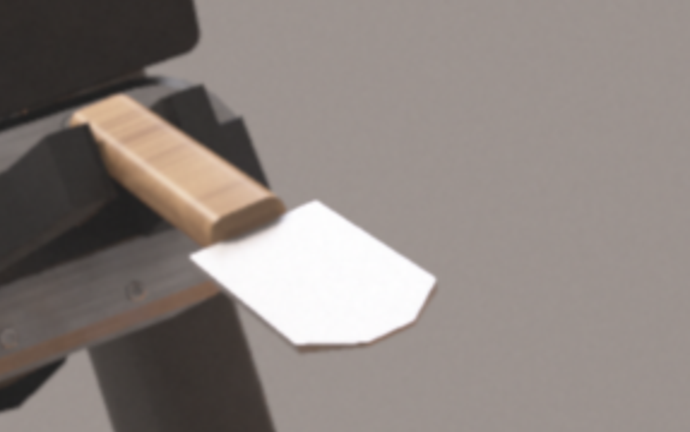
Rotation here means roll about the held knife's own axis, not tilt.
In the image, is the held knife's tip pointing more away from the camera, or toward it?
Toward

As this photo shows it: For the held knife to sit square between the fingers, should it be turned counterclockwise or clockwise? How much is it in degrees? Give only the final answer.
Clockwise, 6 deg

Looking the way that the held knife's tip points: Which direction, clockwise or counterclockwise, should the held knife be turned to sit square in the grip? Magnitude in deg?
Counterclockwise, 6 deg

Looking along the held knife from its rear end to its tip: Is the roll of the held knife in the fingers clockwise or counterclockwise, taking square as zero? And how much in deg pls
Clockwise, 6 deg

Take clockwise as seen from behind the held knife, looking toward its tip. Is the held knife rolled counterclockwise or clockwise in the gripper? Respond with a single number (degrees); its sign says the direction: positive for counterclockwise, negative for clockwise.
-6
